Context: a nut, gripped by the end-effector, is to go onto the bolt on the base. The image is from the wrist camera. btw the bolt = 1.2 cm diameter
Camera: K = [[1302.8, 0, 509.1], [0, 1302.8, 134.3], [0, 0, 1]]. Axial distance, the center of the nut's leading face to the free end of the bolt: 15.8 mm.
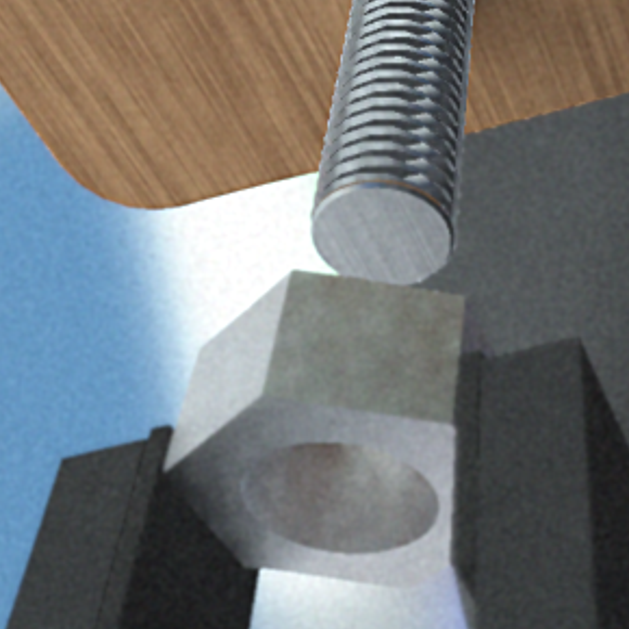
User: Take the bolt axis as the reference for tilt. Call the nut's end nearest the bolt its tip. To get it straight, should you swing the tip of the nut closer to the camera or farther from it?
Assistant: farther
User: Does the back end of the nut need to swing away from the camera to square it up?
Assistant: No
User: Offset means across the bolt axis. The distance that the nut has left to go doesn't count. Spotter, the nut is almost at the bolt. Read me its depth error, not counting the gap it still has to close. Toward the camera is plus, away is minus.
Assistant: +3 mm
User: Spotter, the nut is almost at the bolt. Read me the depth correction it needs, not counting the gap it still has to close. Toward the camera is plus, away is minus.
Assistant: -3 mm
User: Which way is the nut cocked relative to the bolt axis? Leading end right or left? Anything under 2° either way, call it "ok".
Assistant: ok
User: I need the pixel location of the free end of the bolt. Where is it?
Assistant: [381, 239]
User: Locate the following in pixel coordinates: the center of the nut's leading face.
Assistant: [362, 370]
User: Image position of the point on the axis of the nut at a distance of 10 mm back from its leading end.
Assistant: [340, 498]
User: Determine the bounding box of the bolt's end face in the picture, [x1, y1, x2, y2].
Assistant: [308, 185, 454, 289]
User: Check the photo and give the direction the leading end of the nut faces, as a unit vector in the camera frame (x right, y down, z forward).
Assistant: [0.05, -0.66, 0.75]
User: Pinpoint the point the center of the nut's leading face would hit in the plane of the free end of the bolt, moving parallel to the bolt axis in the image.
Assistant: [384, 213]
